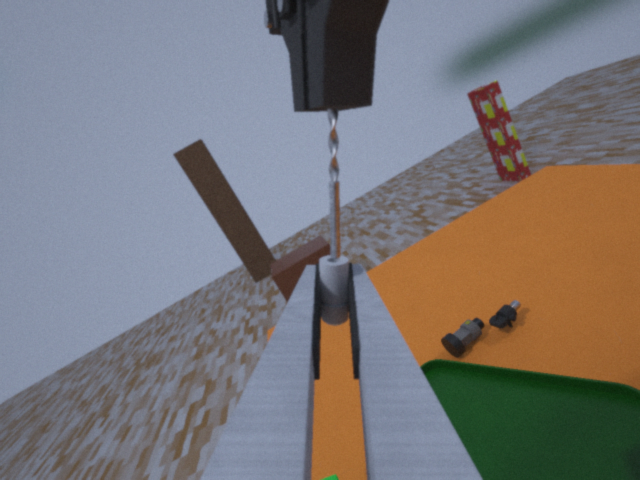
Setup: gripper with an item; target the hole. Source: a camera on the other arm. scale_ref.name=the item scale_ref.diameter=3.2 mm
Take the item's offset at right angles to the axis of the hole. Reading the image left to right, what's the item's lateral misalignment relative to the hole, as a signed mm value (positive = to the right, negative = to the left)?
+0.6 mm
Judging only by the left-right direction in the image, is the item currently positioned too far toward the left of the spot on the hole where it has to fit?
No
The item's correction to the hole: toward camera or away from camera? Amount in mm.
Away from camera, 8.7 mm.
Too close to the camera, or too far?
Too close.
